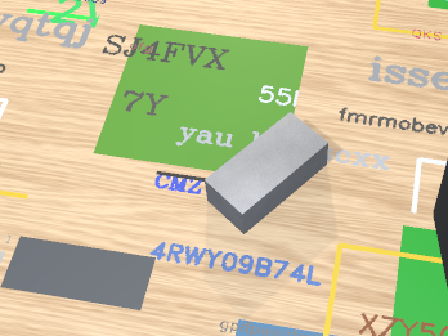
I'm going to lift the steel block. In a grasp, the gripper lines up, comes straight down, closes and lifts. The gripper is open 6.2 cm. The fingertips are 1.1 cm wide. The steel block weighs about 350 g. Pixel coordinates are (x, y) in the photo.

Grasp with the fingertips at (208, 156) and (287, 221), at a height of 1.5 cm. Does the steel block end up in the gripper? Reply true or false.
true
